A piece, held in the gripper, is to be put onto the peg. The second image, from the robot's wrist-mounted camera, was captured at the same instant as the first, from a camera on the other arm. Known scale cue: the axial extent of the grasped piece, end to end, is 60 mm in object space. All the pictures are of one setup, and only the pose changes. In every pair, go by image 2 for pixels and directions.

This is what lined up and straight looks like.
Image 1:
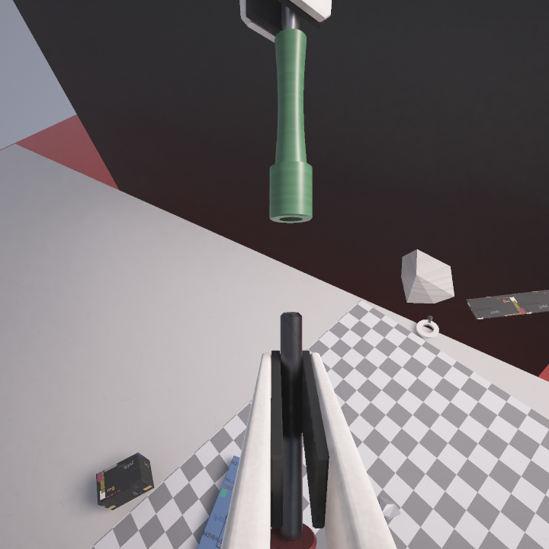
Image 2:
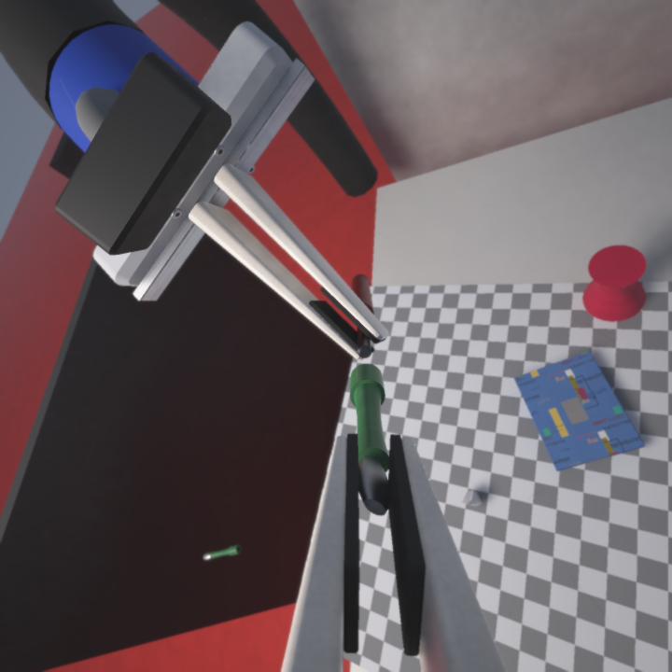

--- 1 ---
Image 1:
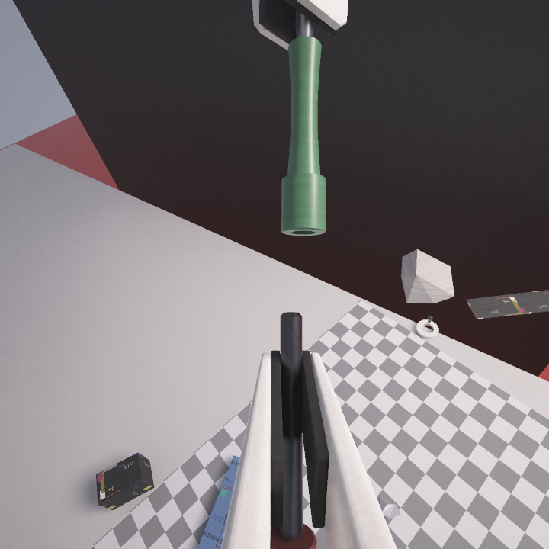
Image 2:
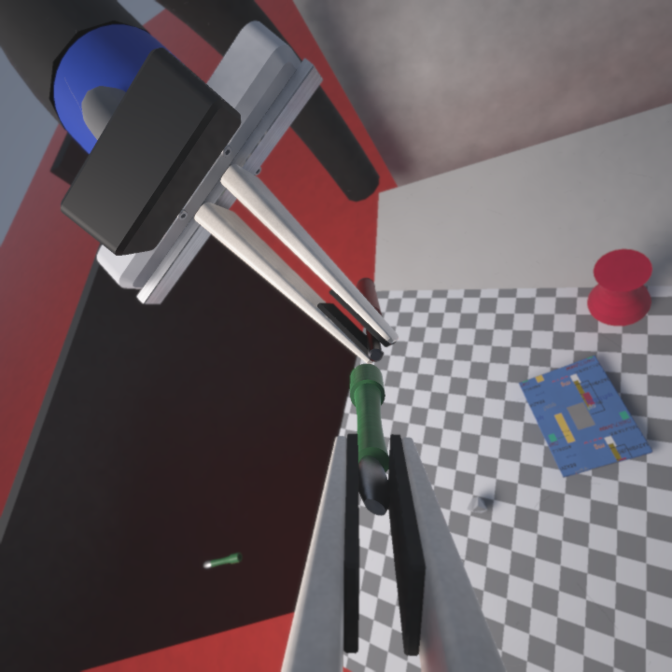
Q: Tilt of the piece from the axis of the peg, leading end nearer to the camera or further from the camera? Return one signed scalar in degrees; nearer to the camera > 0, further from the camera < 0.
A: 0.7
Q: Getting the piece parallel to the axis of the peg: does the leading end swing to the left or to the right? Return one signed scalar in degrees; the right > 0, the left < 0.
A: -0.2
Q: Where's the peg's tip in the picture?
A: (375, 356)
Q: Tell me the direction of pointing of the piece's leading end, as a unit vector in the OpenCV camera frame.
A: [0.05, -0.31, 0.95]

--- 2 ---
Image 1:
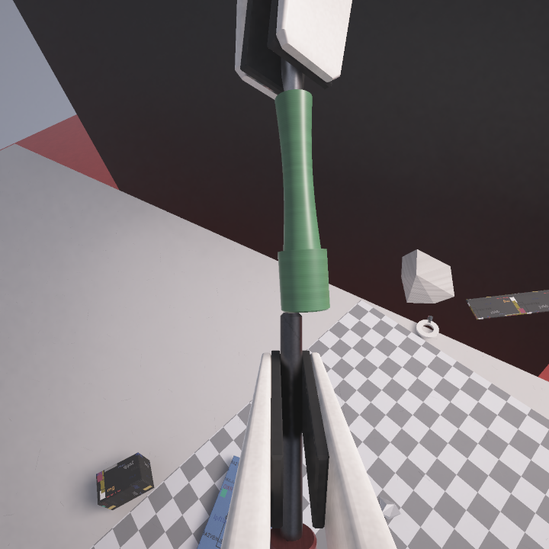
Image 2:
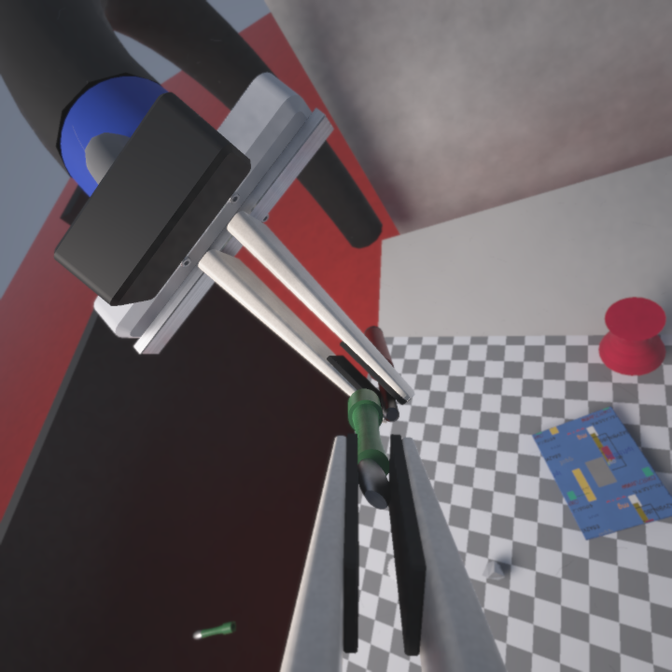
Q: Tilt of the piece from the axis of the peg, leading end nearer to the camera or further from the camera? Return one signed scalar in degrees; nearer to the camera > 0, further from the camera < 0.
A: -3.5
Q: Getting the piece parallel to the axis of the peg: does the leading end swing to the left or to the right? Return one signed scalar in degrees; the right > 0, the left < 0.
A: 1.3
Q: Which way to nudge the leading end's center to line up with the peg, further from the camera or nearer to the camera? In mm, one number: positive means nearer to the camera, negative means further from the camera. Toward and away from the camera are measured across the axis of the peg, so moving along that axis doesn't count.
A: -6.1
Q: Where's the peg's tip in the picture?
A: (391, 415)
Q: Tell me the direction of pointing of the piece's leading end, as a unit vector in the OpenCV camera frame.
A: [0.03, -0.13, 0.99]

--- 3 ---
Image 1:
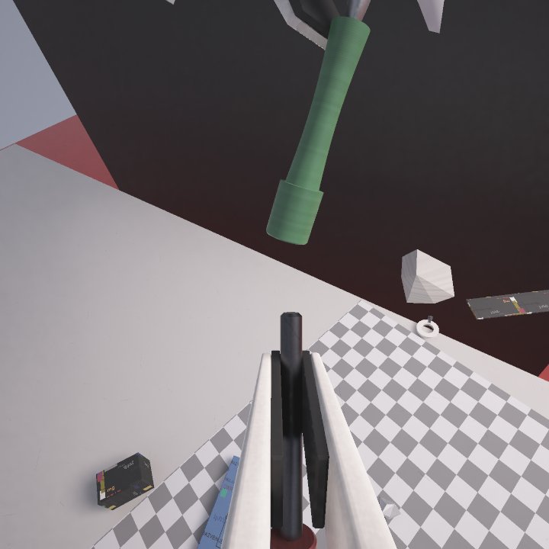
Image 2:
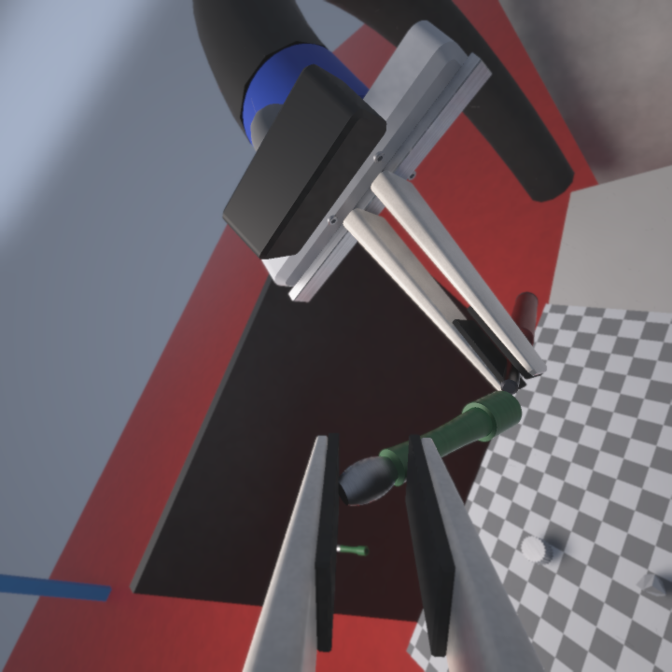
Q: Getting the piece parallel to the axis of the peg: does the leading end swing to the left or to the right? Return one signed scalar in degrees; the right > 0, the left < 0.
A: -26.1
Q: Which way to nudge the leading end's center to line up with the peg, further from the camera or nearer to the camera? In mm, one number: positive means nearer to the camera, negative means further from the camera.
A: -1.6
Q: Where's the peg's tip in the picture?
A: (509, 388)
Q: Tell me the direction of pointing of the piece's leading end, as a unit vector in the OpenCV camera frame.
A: [0.79, -0.18, 0.59]

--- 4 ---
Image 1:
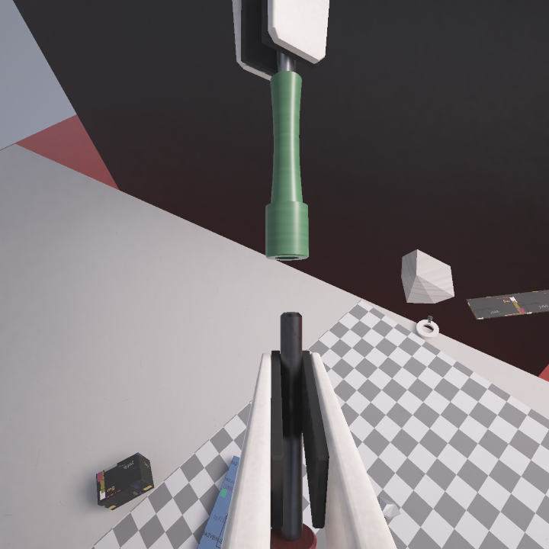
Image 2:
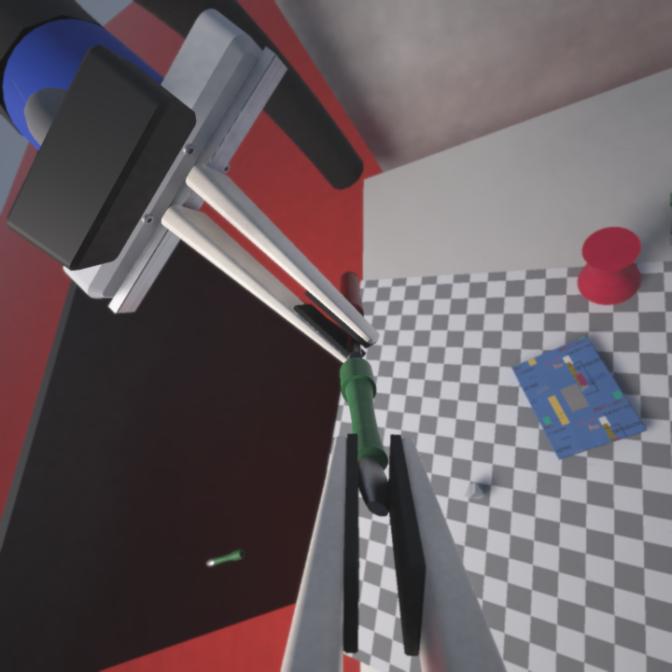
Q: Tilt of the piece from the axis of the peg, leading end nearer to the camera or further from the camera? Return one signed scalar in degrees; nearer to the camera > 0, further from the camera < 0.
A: 1.7
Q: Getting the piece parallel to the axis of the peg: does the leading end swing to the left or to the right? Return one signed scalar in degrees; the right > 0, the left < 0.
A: 2.1
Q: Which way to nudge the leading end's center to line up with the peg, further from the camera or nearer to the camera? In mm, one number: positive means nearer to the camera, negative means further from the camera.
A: -1.2
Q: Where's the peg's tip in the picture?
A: (354, 359)
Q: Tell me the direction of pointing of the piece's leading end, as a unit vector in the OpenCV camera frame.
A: [-0.02, -0.35, 0.94]

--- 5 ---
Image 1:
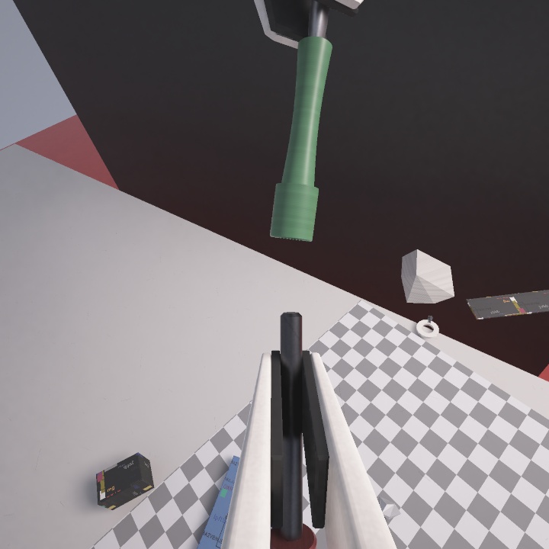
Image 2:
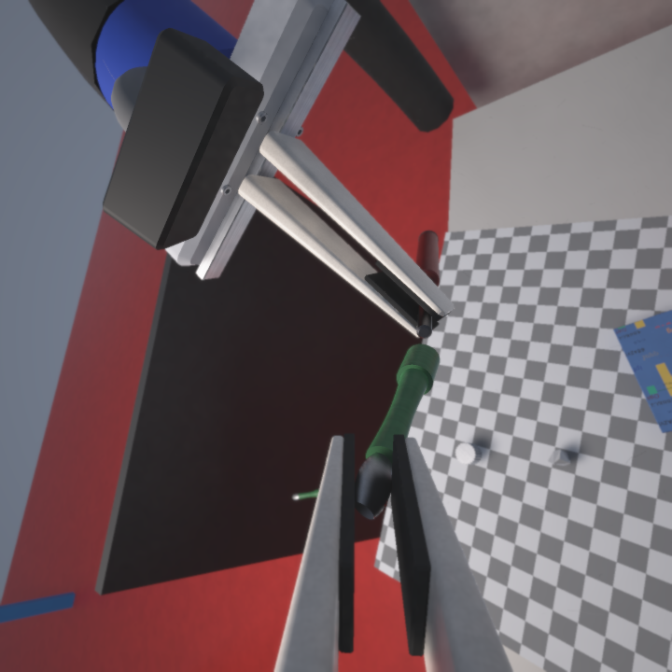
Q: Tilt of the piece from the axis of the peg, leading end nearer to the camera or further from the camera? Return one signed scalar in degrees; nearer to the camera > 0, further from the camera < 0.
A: 1.4
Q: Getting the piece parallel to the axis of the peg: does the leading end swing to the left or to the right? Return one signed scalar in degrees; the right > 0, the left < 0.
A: -9.7
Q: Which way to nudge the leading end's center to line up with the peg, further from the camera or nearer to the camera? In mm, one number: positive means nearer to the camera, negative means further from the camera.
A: -0.1
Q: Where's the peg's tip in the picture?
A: (424, 332)
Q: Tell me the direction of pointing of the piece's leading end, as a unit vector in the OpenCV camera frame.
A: [0.37, -0.45, 0.82]
